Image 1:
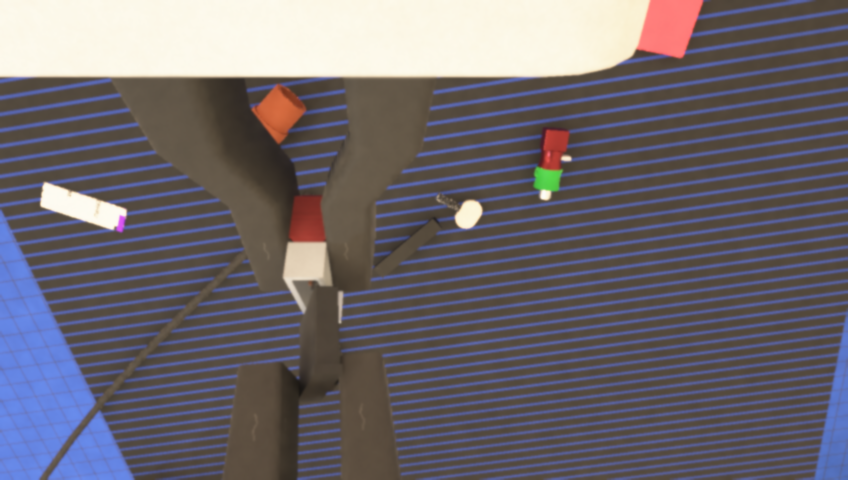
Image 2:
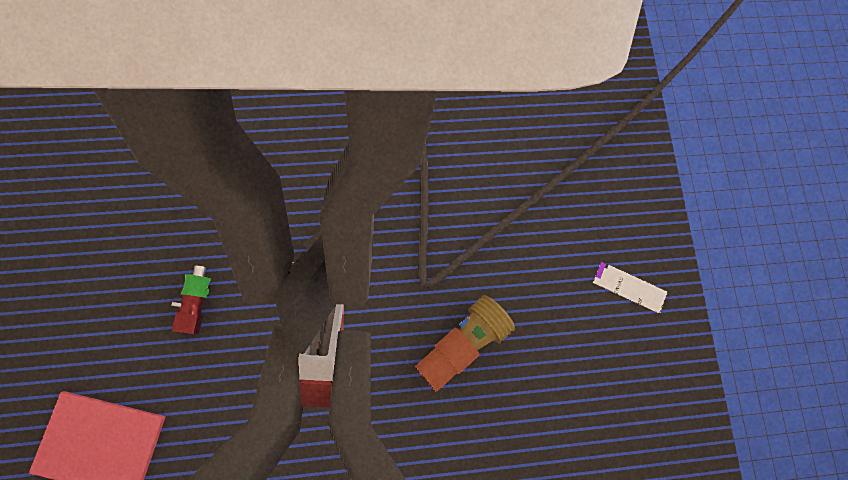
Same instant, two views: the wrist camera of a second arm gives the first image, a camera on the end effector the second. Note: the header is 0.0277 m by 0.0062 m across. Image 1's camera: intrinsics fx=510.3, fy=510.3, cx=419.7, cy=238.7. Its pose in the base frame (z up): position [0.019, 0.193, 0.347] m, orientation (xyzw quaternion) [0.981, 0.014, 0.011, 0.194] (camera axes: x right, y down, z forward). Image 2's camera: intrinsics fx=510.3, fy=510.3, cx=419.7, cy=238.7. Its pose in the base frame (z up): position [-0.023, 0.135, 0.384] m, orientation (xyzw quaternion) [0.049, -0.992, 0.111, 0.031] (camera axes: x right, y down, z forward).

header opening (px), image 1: (314, 302)
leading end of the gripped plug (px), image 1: (317, 306)
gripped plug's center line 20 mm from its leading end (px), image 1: (317, 387)
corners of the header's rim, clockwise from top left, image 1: (290, 279), (317, 279), (334, 321), (312, 321)
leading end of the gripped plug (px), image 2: (317, 317)
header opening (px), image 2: (323, 317)
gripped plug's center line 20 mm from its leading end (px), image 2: (309, 264)
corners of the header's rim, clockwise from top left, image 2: (319, 283), (339, 285), (327, 356), (304, 354)
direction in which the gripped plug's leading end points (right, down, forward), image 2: [-0.01, 0.79, 0.61]
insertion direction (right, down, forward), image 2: [-0.11, 0.77, 0.62]
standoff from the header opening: 2.0 mm
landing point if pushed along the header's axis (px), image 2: (318, 322)
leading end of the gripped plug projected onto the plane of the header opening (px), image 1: (318, 299)
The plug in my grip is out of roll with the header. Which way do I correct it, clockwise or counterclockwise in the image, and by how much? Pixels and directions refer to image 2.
Counterclockwise, by 19°.
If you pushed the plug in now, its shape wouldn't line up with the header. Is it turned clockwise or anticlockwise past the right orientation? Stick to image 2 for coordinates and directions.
It's turned clockwise past it.
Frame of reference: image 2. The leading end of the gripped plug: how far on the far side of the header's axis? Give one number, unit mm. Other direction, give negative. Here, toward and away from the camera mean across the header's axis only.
-1.7
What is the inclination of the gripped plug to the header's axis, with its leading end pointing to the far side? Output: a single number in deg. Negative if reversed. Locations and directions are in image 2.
-2
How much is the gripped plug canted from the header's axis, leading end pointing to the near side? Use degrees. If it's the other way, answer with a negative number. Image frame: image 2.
2
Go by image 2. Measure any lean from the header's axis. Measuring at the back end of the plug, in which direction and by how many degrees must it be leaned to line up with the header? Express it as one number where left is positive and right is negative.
-5°
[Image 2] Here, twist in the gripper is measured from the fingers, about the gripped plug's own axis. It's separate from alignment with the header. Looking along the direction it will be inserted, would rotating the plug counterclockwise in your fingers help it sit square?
Yes
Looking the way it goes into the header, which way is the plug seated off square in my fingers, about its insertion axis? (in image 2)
Clockwise
